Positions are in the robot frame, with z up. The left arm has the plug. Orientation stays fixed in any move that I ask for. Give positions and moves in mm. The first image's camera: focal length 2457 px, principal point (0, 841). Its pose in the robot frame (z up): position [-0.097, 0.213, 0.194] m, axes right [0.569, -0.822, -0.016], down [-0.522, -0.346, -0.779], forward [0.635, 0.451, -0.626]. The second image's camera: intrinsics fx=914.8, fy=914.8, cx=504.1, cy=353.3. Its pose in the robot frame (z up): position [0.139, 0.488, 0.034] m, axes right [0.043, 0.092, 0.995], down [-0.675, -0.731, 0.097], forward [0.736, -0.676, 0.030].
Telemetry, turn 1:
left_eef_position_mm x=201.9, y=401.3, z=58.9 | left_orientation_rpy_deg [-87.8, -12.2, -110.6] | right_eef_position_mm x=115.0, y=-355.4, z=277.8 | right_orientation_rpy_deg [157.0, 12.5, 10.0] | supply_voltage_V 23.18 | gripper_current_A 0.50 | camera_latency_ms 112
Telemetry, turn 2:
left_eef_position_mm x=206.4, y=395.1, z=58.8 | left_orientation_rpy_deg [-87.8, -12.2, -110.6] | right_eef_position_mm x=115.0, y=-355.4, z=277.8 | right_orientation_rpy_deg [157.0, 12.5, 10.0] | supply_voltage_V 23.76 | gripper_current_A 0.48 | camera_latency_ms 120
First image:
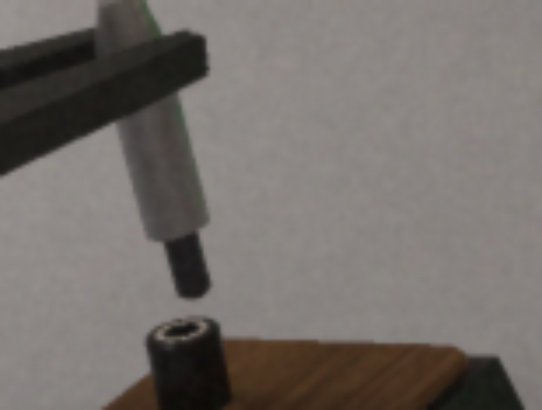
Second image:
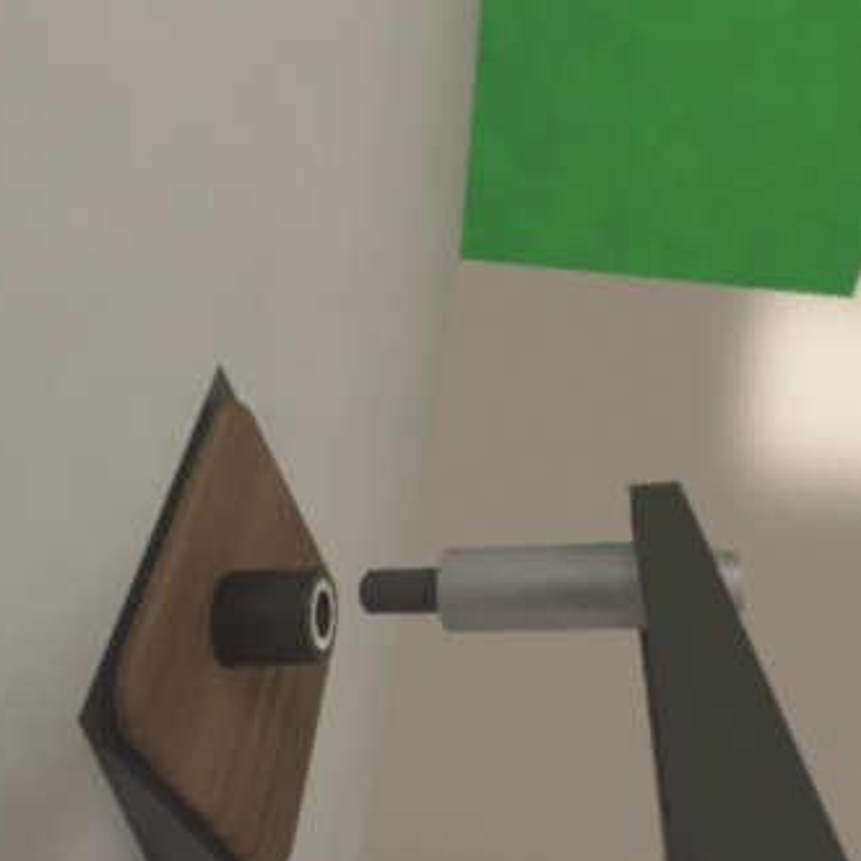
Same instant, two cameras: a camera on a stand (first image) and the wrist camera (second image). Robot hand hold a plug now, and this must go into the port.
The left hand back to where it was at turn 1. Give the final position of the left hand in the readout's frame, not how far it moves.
x=201.9, y=401.3, z=58.9
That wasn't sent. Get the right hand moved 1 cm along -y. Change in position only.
x=0.0, y=-10.0, z=0.0
